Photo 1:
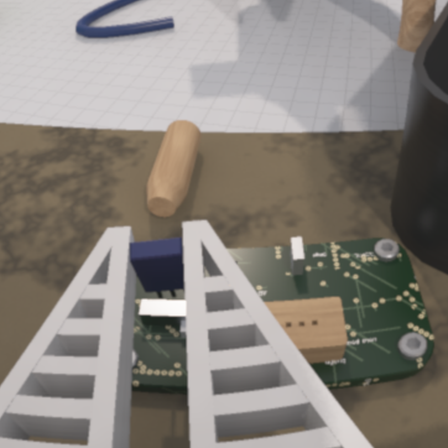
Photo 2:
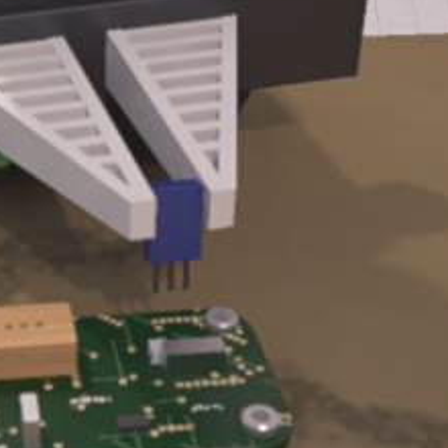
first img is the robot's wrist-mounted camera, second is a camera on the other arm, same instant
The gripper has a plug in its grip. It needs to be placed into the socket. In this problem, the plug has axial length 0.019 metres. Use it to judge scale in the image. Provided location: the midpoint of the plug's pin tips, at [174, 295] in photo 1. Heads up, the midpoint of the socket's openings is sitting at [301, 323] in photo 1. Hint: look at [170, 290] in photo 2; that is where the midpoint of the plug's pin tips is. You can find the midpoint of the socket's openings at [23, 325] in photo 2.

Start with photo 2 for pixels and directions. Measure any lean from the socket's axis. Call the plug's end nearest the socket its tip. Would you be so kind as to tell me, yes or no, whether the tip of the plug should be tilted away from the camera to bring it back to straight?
Yes

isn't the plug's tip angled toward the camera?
yes

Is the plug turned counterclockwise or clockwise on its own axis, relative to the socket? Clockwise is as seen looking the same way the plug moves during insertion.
Counterclockwise

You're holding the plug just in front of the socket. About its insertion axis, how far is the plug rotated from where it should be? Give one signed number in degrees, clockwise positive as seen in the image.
-7°

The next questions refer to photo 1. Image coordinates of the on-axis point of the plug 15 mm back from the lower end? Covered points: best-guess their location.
[159, 259]

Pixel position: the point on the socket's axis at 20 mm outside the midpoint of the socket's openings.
[308, 261]

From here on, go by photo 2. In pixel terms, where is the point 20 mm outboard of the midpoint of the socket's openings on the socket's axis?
[20, 225]

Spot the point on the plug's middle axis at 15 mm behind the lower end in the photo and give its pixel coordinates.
[173, 205]

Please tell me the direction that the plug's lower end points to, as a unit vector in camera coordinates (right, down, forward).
[0.05, 0.91, 0.40]

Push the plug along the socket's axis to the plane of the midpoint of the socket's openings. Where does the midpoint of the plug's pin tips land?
[168, 325]

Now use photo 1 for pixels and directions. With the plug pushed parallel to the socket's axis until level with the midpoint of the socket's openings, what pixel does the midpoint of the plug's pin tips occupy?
[178, 315]
